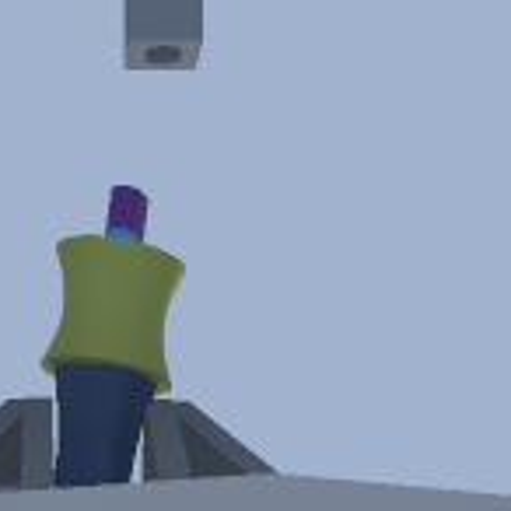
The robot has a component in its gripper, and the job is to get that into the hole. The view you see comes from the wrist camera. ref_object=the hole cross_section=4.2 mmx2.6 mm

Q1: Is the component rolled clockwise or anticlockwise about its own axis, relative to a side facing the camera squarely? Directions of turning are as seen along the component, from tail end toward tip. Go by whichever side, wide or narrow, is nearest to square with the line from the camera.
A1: anticlockwise

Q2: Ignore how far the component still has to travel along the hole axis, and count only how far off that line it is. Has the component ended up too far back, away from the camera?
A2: Yes

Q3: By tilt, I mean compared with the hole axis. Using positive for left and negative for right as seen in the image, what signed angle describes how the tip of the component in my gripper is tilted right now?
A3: -7°

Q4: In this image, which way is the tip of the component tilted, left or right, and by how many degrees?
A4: Right, 7 degrees

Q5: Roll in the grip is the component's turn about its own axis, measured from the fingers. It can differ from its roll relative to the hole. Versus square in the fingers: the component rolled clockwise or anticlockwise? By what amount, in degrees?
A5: Can't tell exactly from this view: somewhere between 8° anticlockwise and 40° anticlockwise. A closer look or another angle would help.

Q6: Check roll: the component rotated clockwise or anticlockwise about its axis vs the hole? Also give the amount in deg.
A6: Unclear from this view: somewhere between 15° anticlockwise and 48° anticlockwise. I'd look again from closer, or from another side.

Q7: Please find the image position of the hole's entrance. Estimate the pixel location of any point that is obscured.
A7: [162, 55]

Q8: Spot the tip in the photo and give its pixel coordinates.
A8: [130, 193]

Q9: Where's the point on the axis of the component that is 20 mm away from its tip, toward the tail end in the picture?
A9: [97, 445]

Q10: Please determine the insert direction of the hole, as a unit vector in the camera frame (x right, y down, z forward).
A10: [0.01, -0.98, 0.19]

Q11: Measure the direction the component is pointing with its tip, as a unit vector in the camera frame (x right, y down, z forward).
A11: [0.13, -0.96, 0.24]

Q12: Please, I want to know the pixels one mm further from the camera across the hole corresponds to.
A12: 4.2

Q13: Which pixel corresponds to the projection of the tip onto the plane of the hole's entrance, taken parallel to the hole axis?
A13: [130, 64]

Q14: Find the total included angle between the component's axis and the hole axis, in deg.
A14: 8°
